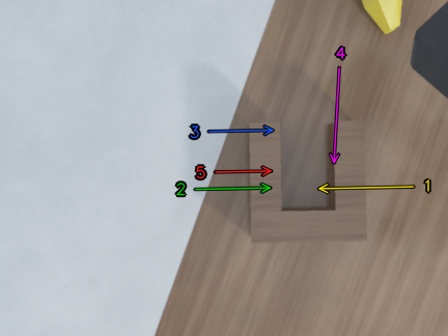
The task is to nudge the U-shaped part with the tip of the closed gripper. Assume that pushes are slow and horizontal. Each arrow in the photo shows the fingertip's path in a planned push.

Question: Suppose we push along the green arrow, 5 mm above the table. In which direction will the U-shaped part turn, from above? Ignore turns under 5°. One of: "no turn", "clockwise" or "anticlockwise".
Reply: no turn
